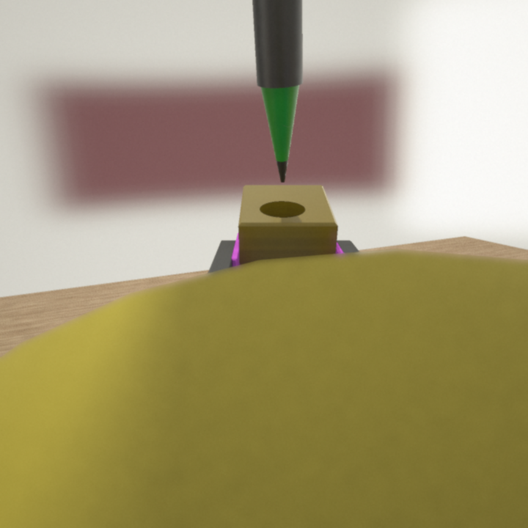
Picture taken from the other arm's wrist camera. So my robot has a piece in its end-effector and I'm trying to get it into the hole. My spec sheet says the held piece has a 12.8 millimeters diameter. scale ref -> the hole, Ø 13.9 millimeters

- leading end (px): (282, 181)
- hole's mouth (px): (282, 208)
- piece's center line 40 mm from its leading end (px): (278, 39)
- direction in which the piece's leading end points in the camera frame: [0.05, 0.84, 0.54]
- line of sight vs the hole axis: 69°
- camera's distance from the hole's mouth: 13.1 cm
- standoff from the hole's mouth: 5 mm
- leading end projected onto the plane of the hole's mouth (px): (282, 198)
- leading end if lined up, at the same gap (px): (282, 191)

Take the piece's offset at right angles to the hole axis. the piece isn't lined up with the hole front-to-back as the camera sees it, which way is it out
back, away from the camera

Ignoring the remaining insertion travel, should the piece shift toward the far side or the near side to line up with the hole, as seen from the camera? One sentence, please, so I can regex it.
It should shift toward the near side.

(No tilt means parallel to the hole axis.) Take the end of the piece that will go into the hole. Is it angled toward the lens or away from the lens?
Away from the lens

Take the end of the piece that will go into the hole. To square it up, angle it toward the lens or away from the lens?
Toward the lens
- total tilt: 5°
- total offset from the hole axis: 10 mm
